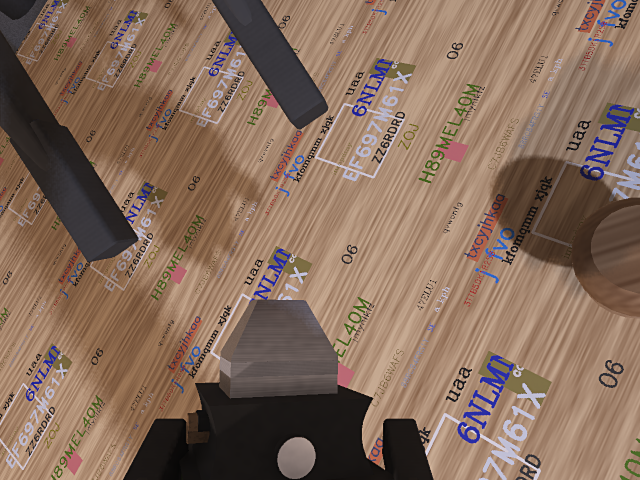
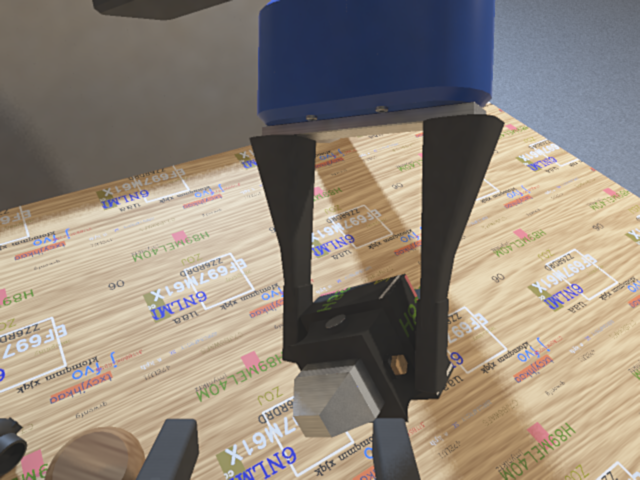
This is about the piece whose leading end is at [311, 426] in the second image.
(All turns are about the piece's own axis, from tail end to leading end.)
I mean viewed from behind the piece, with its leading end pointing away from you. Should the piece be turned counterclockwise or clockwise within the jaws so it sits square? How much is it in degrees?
Counterclockwise, 19°
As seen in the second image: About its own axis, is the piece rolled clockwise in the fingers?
No
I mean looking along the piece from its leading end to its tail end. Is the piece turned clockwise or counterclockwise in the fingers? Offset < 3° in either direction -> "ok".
Counterclockwise
